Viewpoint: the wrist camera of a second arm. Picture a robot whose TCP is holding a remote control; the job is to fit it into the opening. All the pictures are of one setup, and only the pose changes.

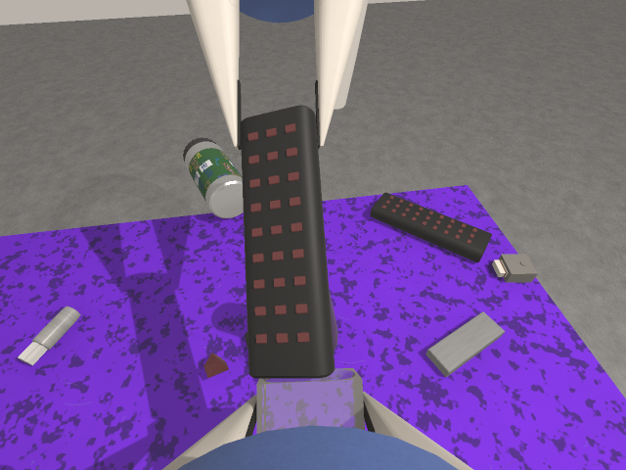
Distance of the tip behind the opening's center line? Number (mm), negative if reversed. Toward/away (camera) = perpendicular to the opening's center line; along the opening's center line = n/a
-0.1
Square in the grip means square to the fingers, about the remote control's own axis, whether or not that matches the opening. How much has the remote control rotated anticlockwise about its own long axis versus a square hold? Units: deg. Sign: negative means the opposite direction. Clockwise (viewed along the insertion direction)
-20
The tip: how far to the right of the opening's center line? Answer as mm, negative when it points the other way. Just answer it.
-7.7
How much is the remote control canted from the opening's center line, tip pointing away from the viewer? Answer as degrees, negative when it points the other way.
0
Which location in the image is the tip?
(291, 374)
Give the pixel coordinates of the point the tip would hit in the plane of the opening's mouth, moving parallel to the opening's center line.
(291, 376)

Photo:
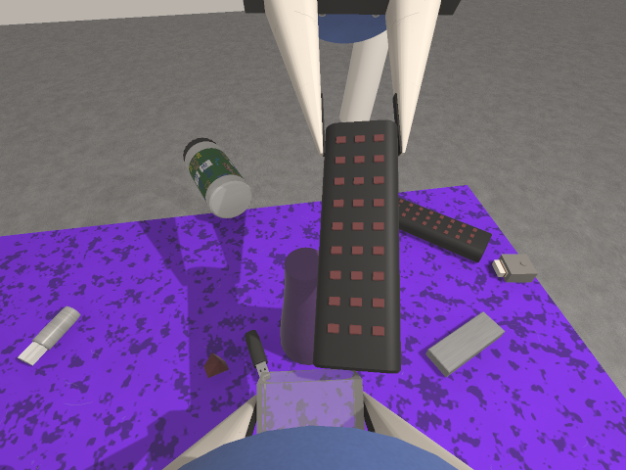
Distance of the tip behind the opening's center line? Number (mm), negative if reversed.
-0.2
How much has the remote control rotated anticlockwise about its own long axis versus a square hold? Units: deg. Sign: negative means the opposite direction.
-13
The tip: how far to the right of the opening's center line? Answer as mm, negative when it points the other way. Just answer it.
+21.4
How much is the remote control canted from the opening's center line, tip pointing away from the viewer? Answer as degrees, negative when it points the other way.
-7
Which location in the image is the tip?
(356, 369)
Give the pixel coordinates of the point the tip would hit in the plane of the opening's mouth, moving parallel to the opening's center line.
(356, 374)

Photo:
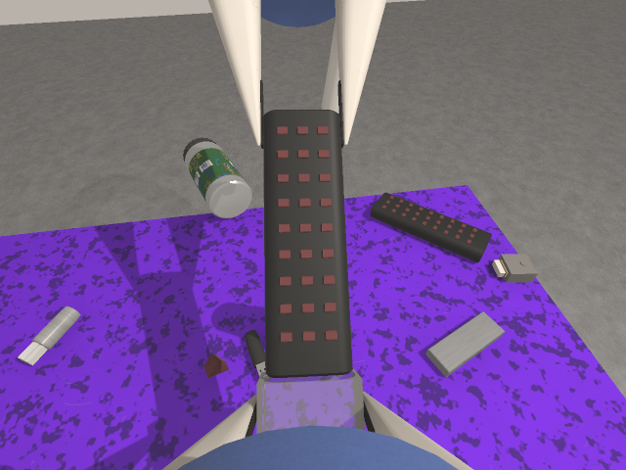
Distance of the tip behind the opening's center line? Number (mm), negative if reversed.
0.0
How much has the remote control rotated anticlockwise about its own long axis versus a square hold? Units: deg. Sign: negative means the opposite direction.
0
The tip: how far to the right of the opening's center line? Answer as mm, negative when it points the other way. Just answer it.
+0.3
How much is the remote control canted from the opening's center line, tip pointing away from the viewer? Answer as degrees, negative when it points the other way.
0
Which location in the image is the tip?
(309, 372)
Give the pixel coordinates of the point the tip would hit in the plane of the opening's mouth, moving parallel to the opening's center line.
(309, 375)

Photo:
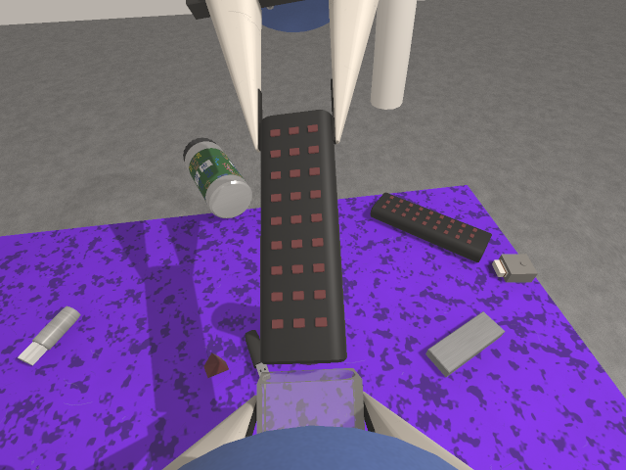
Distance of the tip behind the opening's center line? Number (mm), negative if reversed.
-0.7
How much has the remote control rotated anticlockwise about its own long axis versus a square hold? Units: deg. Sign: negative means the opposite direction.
+2
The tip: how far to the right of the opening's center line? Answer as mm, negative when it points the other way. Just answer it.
-2.1
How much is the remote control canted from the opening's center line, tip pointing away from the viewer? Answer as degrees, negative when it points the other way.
-5
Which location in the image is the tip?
(303, 362)
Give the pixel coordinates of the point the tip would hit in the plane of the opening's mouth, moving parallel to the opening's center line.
(304, 376)

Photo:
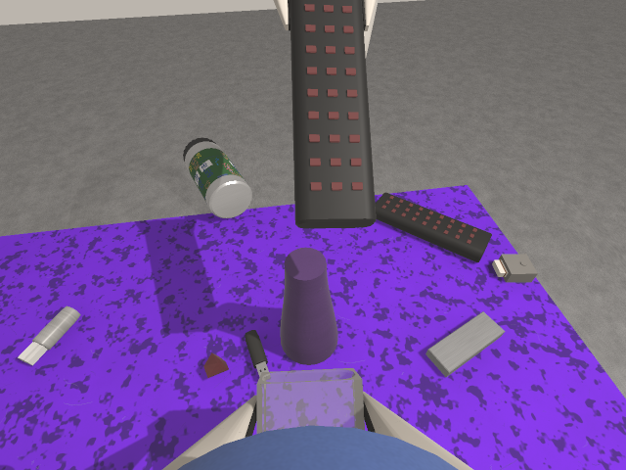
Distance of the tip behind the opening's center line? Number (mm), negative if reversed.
+1.0
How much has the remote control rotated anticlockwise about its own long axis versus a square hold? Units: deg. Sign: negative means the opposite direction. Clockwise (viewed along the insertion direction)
+2
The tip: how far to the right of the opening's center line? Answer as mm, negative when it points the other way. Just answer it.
+15.2
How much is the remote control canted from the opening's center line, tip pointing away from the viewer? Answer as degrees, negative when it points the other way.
0
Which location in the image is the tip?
(335, 225)
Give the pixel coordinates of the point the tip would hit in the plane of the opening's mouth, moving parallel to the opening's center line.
(342, 374)

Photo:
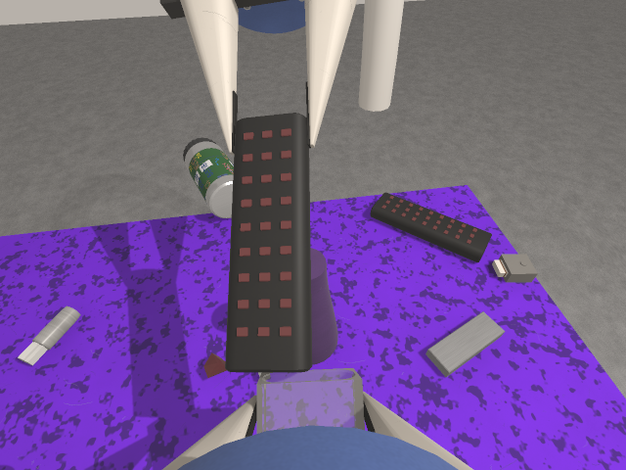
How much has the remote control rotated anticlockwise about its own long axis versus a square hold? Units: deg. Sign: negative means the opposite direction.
0
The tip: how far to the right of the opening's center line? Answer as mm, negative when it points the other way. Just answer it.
-18.0
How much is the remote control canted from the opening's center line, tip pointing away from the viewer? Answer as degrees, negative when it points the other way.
-4
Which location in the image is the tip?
(268, 370)
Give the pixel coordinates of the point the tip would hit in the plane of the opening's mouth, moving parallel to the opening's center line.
(268, 377)

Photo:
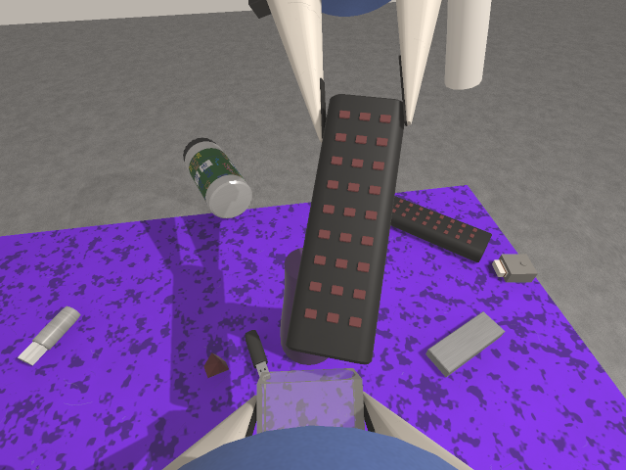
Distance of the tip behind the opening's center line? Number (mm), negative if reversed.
-1.1
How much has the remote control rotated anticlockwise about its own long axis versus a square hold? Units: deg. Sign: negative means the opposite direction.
+17
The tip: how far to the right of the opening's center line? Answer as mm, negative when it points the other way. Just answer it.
+8.9
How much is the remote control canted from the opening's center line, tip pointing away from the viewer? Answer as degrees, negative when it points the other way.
0
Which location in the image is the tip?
(327, 354)
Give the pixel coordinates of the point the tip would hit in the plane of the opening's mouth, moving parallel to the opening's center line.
(328, 375)
